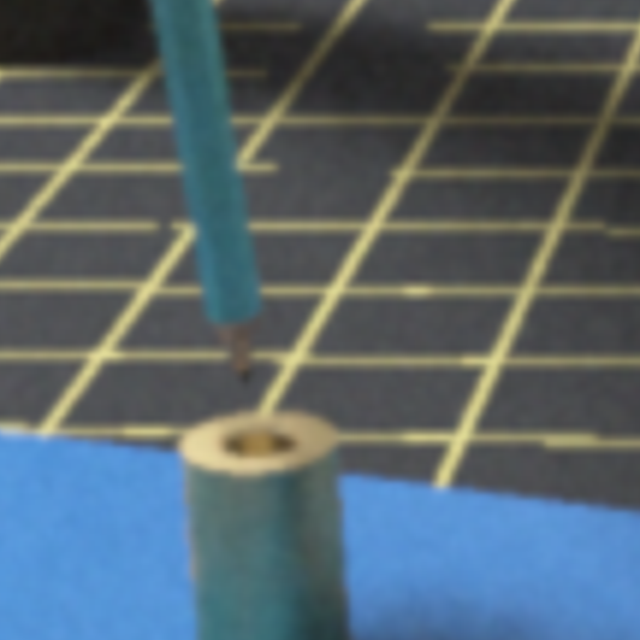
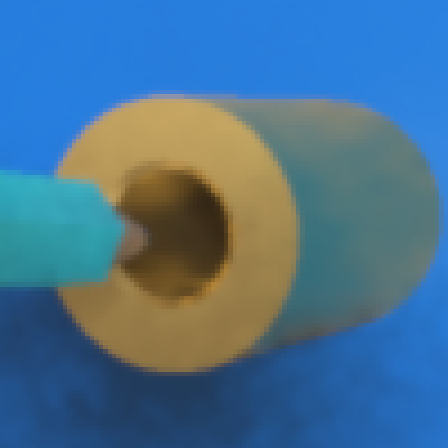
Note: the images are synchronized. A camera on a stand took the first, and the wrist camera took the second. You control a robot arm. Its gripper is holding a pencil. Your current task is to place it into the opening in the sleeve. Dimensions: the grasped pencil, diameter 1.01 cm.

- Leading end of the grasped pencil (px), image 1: [246, 384]
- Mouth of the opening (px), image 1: [259, 441]
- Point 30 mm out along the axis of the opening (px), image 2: [5, 254]
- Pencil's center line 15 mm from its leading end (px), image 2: [68, 234]
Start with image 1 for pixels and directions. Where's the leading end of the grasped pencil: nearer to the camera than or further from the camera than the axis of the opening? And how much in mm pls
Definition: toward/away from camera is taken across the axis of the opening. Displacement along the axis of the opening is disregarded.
3 mm further
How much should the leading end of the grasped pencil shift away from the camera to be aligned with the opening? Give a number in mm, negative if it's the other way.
-3
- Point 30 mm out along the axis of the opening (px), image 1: [247, 284]
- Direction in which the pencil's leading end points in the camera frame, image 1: [0.16, 0.92, 0.36]
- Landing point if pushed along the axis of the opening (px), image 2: [194, 233]
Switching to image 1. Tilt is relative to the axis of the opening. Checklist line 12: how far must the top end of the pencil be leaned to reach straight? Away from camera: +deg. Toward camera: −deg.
2°
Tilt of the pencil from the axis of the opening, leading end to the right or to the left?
Right
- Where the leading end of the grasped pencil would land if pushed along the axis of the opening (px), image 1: [250, 436]
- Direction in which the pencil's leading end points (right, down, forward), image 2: [0.63, 0.06, 0.77]
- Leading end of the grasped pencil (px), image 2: [148, 239]
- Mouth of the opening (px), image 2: [164, 234]
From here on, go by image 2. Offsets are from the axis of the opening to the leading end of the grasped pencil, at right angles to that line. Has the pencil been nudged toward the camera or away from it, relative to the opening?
Toward it
